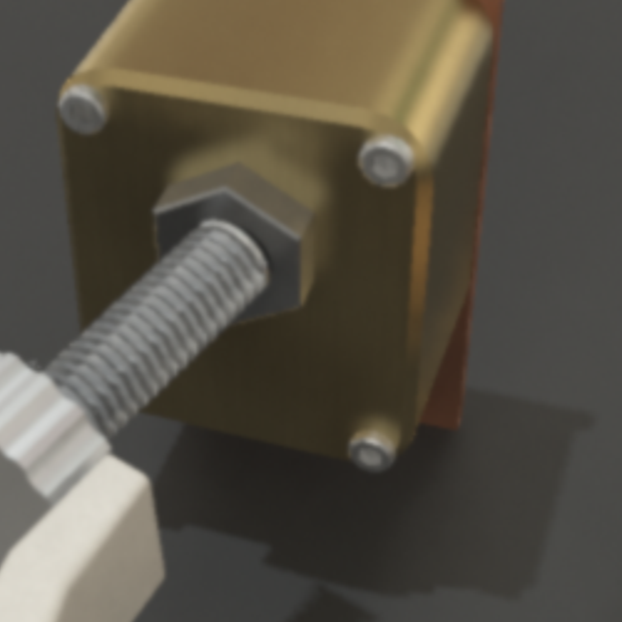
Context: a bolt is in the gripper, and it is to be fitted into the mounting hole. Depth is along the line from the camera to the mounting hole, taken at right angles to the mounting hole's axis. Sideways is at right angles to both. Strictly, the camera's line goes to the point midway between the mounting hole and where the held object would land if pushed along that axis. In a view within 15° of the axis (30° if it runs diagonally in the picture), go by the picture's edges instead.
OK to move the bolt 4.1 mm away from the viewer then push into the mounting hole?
Not yet. Swing the bolt's tail end 15 degrees to the right and 13 degrees toward the viewer, pivoting on its tip. Then make that move, and slide it straight in.

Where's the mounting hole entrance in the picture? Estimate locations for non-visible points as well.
(226, 260)

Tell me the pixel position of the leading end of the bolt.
(232, 256)

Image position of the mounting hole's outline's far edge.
(209, 291)

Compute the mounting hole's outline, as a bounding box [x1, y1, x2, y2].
[180, 220, 272, 298]

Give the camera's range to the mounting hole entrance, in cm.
21.0 cm

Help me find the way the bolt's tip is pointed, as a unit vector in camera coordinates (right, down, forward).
[0.63, -0.60, 0.49]

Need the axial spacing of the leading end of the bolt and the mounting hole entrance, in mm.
3.2 mm

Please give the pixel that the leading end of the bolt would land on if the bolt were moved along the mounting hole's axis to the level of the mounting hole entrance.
(240, 241)

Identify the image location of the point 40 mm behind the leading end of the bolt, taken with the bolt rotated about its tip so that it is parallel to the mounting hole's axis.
(114, 469)
